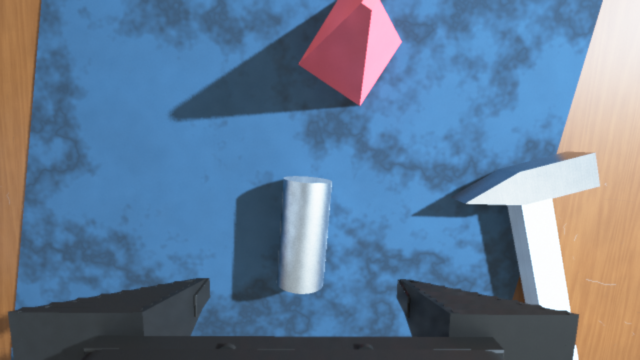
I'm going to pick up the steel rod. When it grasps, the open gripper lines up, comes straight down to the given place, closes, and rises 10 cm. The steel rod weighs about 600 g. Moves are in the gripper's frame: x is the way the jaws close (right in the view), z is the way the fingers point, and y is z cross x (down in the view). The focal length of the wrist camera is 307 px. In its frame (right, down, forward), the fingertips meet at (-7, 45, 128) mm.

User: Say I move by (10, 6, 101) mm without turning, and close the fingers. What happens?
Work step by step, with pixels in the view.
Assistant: Open fingertips: (269, 230) and (373, 231)
Their height above the table: 16 mm
Way in: clear.
The fingers overlap it by 19 mm from their tips.
Width at the pads: 35 mm
Once gripped, the pads press on it head-on.
Weight: about 600 g
Center of mass: (303, 232), 0 mm horizontally from the middle of where it's gripped
The pads can hold that.
Answer: It's held firmly, and lifts cleanly.

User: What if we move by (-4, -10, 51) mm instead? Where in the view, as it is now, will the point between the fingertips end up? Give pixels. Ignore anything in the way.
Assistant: (299, 229)

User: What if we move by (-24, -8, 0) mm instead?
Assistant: (246, 269)

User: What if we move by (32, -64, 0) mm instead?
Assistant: (387, 135)

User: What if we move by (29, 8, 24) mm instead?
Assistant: (363, 280)

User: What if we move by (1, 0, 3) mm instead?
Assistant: (307, 285)

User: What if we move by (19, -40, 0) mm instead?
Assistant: (352, 194)
